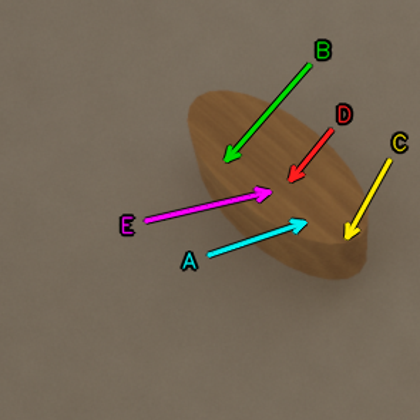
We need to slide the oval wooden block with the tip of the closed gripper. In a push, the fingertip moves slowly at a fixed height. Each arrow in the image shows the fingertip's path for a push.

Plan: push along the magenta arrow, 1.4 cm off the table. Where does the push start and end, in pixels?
From [146, 220] to [268, 192]

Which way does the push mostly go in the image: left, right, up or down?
right

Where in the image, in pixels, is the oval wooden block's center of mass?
[277, 183]

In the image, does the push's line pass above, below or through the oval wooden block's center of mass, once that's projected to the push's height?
Through it

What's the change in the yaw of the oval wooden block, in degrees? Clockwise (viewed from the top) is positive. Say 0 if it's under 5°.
0
